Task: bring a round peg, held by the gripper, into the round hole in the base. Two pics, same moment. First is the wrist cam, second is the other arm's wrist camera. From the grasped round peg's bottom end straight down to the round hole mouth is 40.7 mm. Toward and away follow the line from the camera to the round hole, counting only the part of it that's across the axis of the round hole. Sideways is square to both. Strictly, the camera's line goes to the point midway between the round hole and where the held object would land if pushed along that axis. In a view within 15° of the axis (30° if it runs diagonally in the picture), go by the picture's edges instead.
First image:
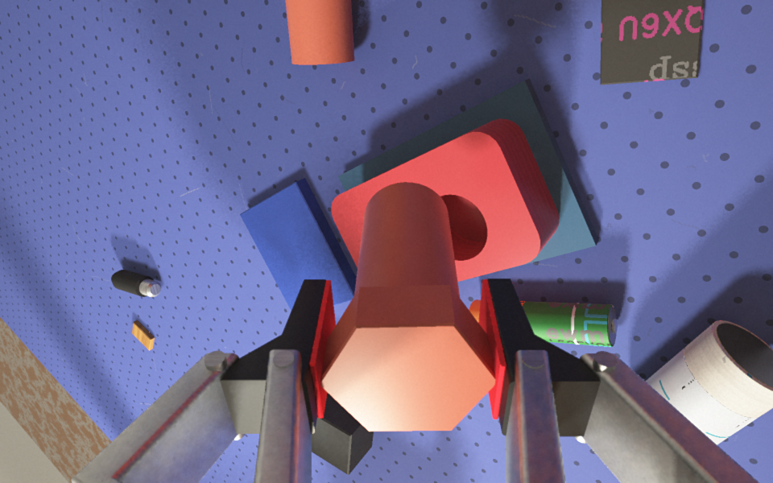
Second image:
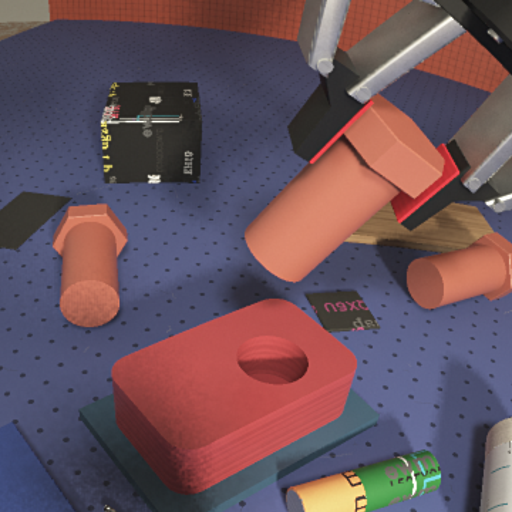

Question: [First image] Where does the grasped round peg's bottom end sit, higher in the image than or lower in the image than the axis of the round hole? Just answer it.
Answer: higher
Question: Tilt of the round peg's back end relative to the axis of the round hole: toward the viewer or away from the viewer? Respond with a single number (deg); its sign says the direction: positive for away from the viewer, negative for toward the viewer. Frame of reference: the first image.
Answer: -16
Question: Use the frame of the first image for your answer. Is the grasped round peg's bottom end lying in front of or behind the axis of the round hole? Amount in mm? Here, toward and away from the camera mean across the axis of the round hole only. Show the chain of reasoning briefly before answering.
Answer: The first image: tip at (406, 219), round hole at (454, 228)
The second image: tip at (275, 252), round hole at (272, 359)
Let g be the gap along the axis, d the offset away from the first image's camera, and s the offset downward in the first image
s ≈ -13.7 mm
In the first image it looks 11.0 mm out along the axis: 0.54 g + 0.84 d + 0.05 s = 11.0
In the second image it looks 42.2 mm out along the axis: 0.75 g - 0.57 d - 0.33 s = 42.2
Solving: g = 40.9 mm, d = -12.4 mm
So: in front, 12.4 mm
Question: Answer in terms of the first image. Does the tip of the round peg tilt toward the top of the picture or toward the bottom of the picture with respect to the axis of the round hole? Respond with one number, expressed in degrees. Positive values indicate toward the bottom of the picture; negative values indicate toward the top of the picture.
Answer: -27
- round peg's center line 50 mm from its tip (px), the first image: (407, 317)
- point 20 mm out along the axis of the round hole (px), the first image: (432, 245)
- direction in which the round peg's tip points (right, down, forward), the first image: [0.03, -0.56, 0.83]
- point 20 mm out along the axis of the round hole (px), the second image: (279, 321)
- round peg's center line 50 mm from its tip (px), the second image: (362, 168)
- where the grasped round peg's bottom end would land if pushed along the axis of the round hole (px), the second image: (264, 330)
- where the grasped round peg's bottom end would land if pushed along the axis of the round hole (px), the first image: (455, 186)
